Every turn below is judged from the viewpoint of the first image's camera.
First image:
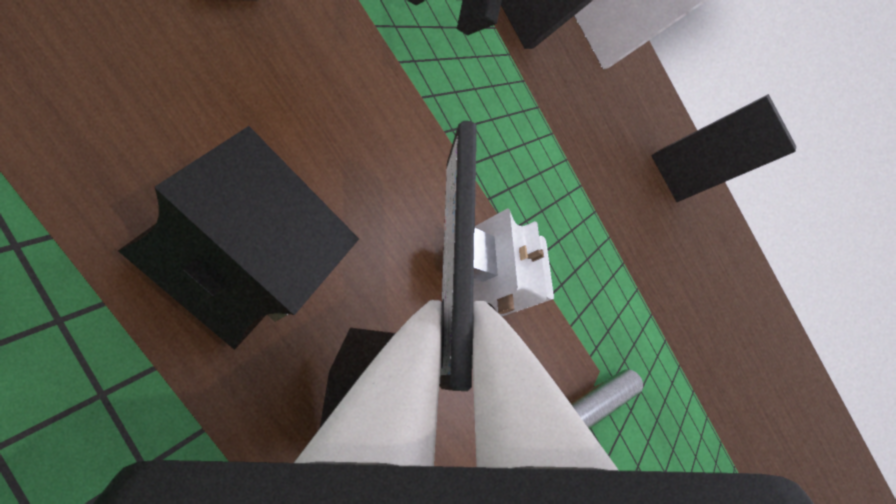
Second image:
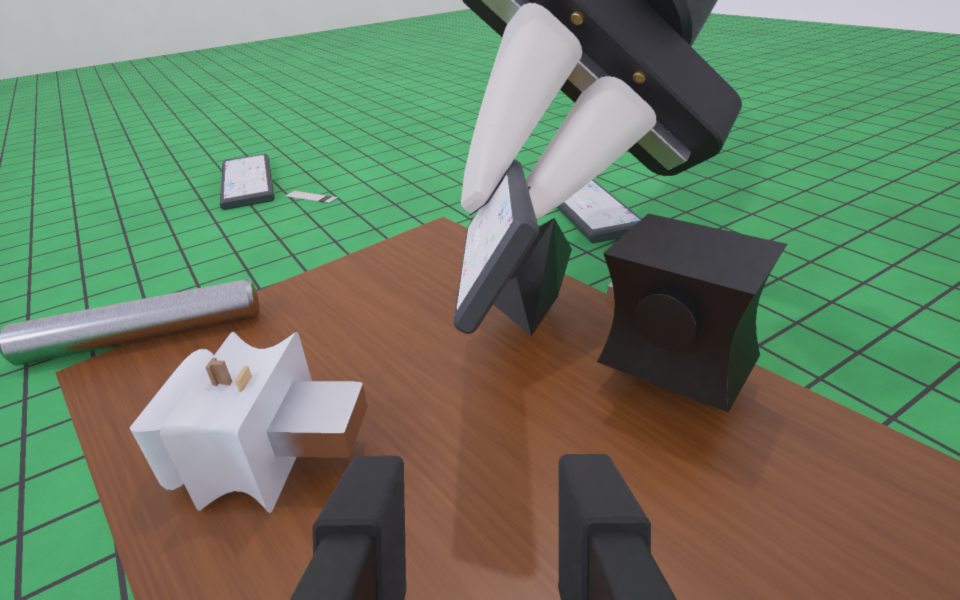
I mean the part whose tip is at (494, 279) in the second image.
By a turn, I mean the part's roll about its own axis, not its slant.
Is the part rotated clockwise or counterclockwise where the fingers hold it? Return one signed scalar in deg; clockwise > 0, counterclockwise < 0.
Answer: 9
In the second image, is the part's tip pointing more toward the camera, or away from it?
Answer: toward
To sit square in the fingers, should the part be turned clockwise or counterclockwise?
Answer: counterclockwise
